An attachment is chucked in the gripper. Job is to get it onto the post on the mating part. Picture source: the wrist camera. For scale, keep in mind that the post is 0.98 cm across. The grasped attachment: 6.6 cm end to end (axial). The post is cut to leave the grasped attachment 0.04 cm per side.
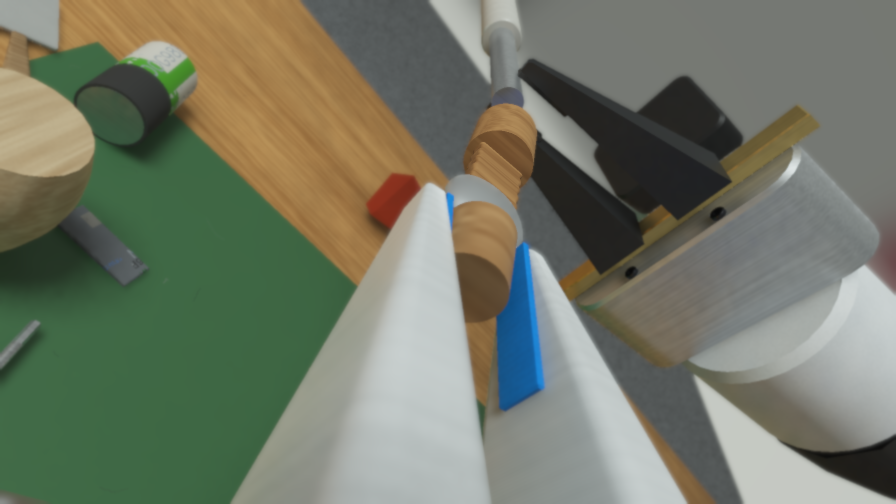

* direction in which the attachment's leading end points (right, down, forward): [0.19, -0.55, 0.81]
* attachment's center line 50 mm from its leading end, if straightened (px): (516, 263)
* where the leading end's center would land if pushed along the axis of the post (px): (502, 99)
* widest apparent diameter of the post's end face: 33 px
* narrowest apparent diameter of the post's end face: 31 px
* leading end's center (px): (505, 133)
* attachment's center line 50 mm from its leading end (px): (479, 234)
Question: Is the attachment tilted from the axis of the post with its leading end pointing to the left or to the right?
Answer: right
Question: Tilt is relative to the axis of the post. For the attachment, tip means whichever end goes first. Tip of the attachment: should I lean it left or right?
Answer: Left.
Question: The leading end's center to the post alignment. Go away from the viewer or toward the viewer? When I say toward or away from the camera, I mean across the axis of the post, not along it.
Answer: away
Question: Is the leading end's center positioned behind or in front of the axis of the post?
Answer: in front
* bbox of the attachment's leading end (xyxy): [475, 103, 536, 162]
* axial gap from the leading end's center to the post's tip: 21 mm
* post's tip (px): (507, 103)
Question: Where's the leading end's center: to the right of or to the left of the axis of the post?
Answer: left
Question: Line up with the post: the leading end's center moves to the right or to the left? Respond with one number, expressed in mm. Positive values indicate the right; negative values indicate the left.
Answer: 1
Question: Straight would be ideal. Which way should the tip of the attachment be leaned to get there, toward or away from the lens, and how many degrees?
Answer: Toward the lens, 8°
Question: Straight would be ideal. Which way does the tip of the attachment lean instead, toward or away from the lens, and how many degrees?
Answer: Away from the lens, 8°
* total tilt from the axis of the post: 11°
